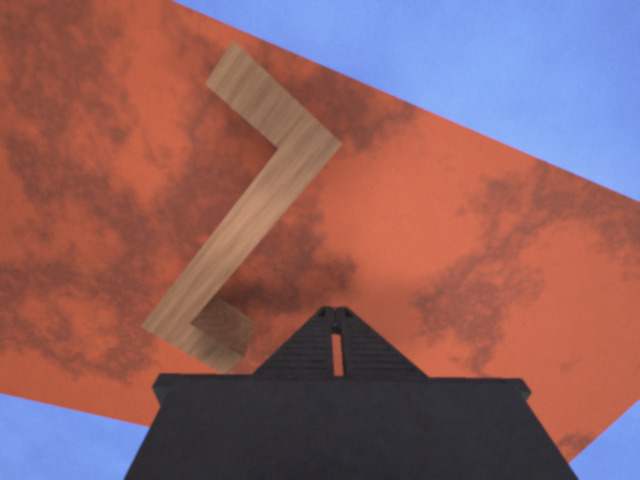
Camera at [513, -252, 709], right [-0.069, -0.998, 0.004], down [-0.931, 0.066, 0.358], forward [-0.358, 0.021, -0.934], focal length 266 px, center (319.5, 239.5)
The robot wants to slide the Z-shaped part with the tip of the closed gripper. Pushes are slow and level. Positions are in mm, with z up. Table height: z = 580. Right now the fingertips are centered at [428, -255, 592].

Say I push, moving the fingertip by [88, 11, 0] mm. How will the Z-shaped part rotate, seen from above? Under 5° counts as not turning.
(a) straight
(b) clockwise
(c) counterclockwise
c

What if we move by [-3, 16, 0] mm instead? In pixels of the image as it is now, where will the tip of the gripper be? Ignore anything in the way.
[304, 316]

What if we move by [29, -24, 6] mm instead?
[383, 263]

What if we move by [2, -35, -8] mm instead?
[396, 295]

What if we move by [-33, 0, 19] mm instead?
[339, 388]
